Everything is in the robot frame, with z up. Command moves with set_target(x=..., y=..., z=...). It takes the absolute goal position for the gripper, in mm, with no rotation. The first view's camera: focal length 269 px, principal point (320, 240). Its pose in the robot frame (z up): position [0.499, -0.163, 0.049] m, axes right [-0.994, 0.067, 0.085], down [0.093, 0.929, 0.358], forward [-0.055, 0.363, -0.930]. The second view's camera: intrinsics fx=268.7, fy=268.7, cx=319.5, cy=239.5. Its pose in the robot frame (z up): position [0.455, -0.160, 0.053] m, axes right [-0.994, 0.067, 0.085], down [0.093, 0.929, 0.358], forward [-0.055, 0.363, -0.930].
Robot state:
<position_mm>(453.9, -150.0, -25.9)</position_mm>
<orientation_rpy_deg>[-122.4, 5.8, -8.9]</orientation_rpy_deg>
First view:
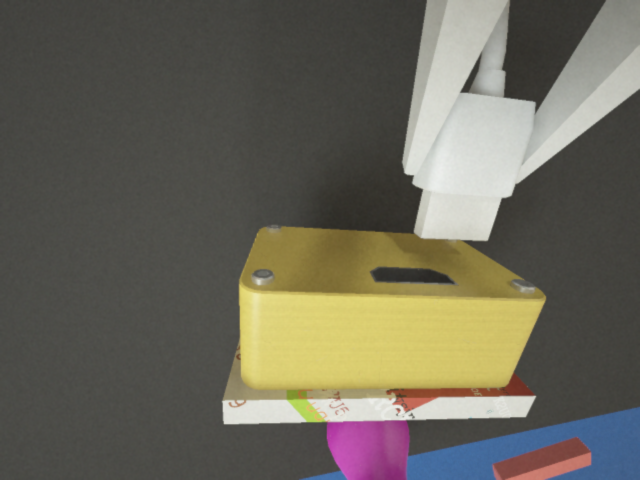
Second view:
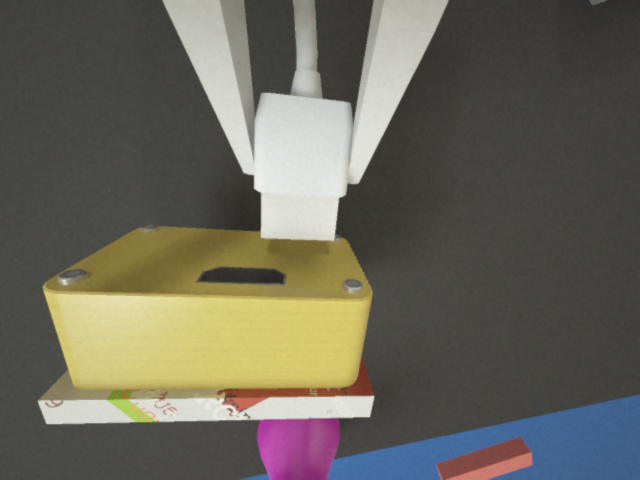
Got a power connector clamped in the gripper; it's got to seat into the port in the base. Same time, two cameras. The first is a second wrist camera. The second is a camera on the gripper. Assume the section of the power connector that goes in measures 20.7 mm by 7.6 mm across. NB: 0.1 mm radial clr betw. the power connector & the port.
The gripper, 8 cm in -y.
set_target(x=453.9, y=-230.0, z=-25.9)

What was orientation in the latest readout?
[-122.4, 5.8, -8.9]

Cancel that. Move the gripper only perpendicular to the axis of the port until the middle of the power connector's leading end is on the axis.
set_target(x=467.5, y=-152.1, z=-15.9)
